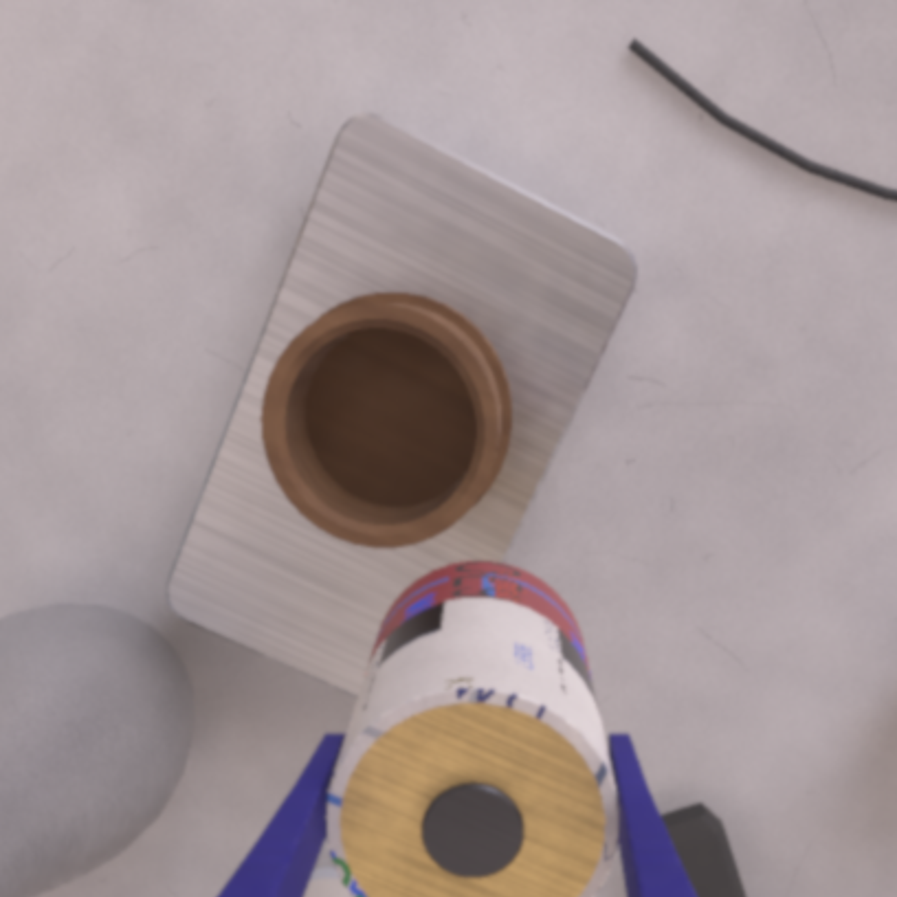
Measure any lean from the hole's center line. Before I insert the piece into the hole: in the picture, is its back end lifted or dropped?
Dropped
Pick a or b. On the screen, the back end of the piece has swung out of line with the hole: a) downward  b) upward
a
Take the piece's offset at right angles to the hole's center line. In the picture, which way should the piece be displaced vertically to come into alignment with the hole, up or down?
Up
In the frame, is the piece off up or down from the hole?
down
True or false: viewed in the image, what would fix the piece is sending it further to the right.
False
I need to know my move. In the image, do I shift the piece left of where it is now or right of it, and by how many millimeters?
Left of it, 18.8 mm
